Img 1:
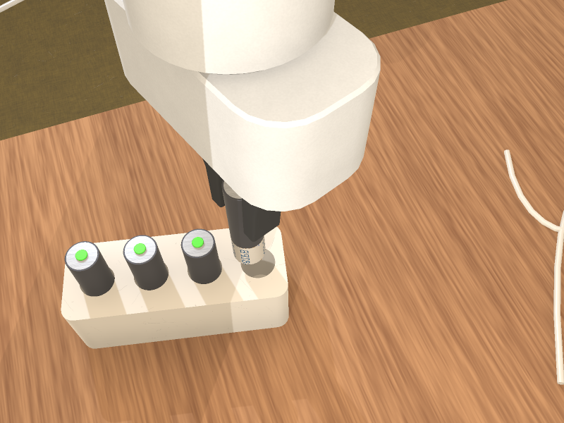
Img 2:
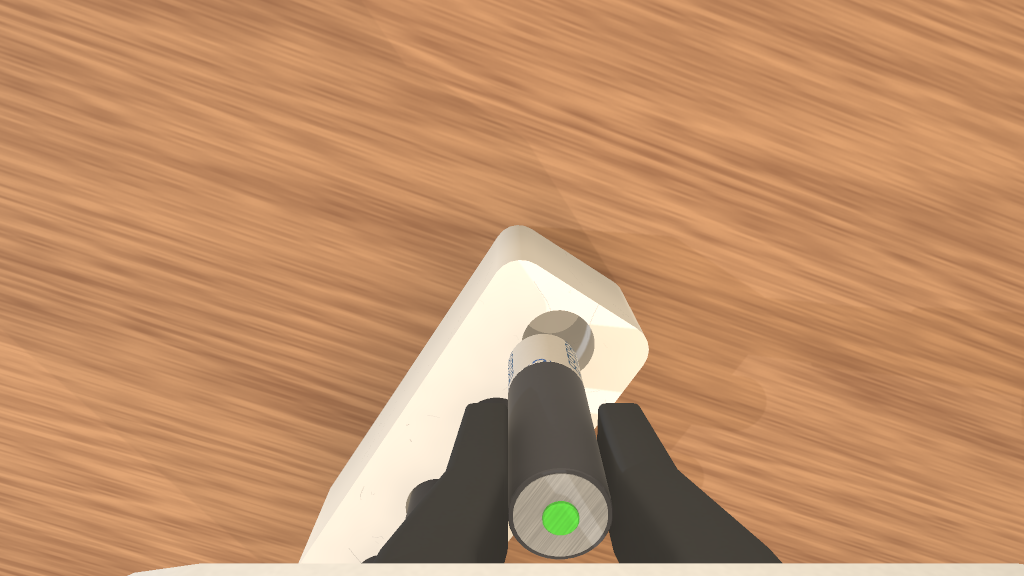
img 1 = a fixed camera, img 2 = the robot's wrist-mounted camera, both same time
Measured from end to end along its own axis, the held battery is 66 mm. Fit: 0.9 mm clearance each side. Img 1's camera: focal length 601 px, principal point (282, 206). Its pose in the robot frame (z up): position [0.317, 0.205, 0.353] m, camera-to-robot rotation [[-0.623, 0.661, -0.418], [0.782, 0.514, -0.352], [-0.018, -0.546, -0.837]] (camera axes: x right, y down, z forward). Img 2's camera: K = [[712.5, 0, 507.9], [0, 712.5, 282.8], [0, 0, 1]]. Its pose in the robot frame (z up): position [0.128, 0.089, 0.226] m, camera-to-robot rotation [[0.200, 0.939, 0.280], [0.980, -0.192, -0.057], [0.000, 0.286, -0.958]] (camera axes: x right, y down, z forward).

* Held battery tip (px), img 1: (249, 250)
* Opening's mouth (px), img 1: (257, 262)
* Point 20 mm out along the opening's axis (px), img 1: (256, 245)
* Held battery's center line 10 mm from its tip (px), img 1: (248, 241)
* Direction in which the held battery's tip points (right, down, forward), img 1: [0.02, 0.55, 0.84]
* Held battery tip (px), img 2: (542, 366)
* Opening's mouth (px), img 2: (558, 344)
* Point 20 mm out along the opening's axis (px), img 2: (563, 374)
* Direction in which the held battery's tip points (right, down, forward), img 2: [0.00, -0.29, 0.96]
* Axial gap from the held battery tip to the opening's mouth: 10.2 mm
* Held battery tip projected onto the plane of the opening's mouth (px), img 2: (541, 351)
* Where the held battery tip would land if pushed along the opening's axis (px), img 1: (250, 259)
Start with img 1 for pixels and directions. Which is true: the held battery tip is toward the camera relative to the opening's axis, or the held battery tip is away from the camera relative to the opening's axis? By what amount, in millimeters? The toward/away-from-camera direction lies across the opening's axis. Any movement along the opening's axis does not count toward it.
2.8 mm away
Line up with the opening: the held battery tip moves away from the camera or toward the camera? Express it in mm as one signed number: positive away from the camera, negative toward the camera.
-2.8
